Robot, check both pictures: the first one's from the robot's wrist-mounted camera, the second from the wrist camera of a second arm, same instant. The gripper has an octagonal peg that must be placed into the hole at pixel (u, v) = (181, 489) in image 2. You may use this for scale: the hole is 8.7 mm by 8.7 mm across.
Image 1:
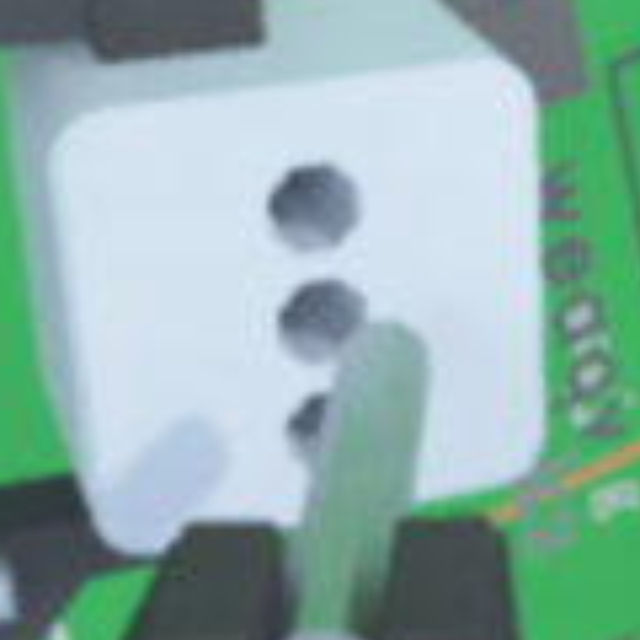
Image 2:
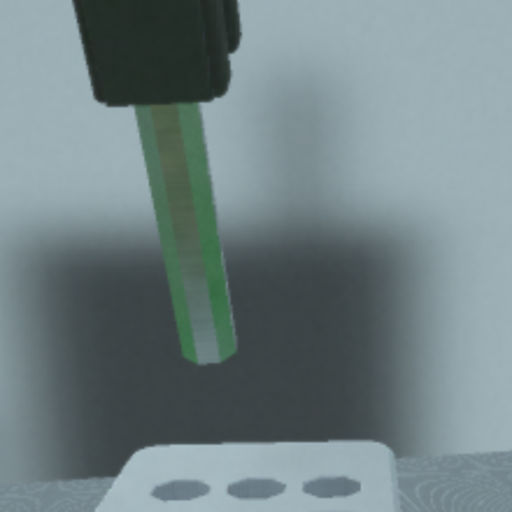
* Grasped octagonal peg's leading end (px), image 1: [385, 361]
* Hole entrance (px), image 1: [314, 210]
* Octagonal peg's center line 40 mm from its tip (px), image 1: [341, 597]
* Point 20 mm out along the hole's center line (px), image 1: [373, 288]
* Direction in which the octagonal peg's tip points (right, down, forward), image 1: [0.01, -0.41, 0.91]
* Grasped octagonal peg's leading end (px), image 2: [210, 348]
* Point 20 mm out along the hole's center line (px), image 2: [168, 361]
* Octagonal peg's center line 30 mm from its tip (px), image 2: [174, 144]
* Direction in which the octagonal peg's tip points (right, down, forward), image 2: [0.05, 0.75, 0.66]
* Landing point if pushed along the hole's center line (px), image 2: [221, 488]
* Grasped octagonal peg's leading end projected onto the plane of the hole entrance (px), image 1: [320, 270]
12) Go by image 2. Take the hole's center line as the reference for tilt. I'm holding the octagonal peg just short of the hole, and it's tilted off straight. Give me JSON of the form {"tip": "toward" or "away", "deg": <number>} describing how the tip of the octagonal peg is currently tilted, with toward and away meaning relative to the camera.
{"tip": "away", "deg": 20}
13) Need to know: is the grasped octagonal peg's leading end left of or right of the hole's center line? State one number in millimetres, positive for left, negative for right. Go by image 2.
-6.1
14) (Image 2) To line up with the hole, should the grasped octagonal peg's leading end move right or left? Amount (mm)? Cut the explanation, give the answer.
Left, 6.1 mm
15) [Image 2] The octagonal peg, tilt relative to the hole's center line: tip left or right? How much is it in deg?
Right, 5°
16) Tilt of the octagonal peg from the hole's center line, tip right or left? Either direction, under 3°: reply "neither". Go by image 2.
Right
